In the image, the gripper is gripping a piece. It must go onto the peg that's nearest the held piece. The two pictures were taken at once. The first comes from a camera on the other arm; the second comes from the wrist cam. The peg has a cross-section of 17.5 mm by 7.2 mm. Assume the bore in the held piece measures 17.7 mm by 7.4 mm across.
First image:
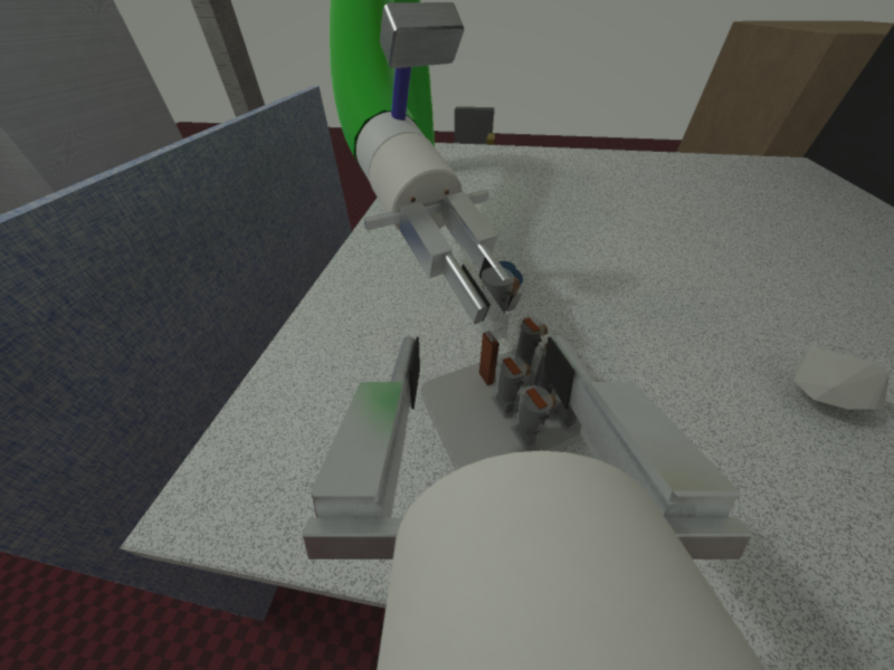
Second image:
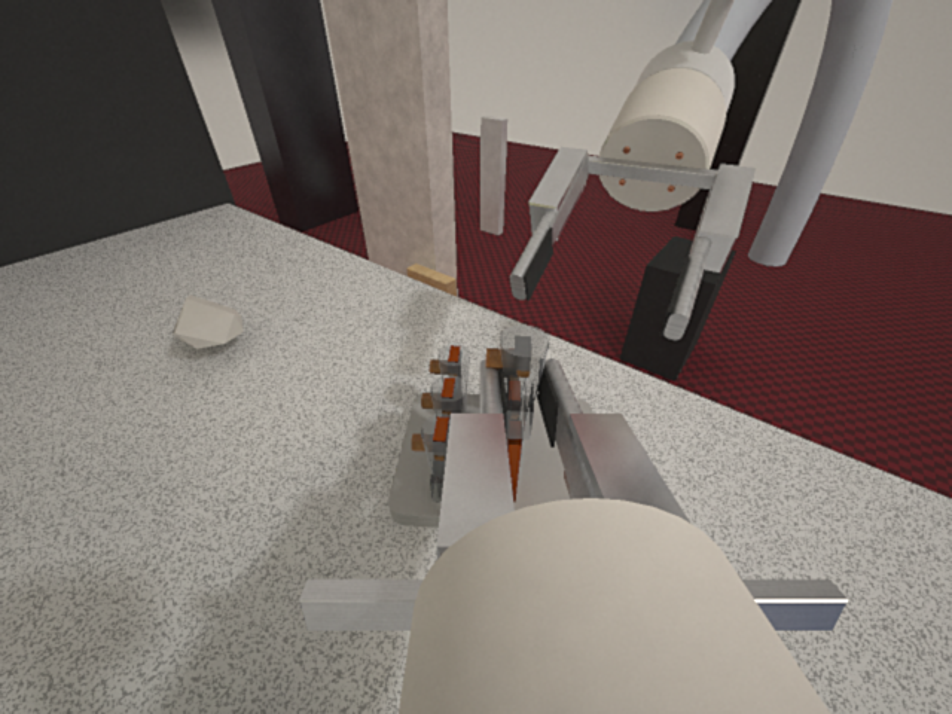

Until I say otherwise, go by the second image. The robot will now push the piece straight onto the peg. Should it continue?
Yes. It's lined up and straight, so guide it straight on.
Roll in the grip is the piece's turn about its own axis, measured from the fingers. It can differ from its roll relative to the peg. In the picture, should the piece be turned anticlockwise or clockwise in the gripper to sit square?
anticlockwise
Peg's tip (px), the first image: [491, 338]
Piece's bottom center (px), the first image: [491, 330]
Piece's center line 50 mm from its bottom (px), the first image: [497, 282]
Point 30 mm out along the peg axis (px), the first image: [494, 312]
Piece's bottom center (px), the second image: [516, 421]
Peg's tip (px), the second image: [515, 432]
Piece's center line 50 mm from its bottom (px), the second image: [523, 349]
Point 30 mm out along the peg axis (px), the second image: [518, 394]
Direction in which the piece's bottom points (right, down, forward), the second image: [-0.01, 0.77, 0.64]
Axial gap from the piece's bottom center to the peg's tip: 0.9 cm
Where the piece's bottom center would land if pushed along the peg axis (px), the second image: [515, 432]
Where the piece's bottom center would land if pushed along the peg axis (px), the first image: [491, 338]
